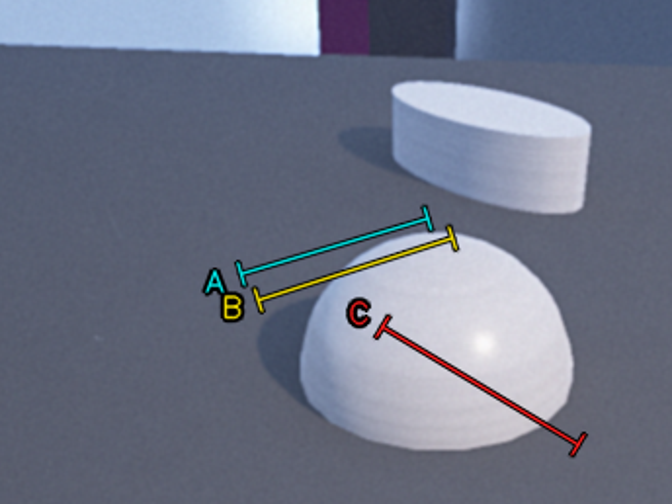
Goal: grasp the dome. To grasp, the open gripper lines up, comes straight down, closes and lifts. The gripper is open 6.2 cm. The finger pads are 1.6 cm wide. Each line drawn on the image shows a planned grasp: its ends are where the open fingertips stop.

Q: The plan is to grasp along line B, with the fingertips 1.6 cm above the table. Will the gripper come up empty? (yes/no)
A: yes
